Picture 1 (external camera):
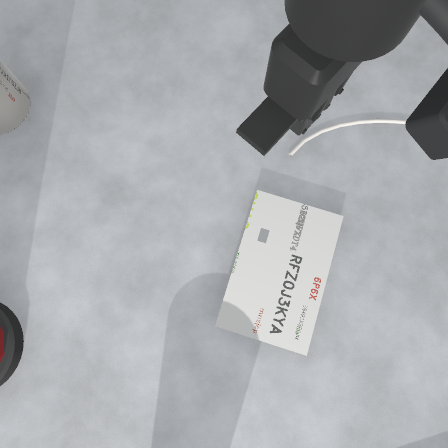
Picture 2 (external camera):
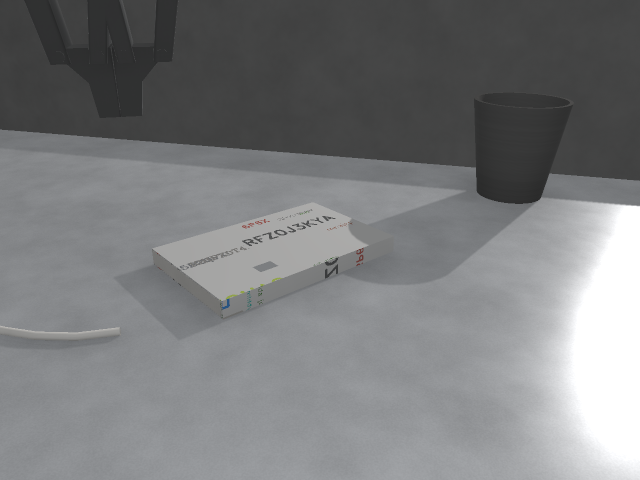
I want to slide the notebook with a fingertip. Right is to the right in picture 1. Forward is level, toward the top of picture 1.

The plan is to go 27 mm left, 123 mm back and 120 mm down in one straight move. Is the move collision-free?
No.
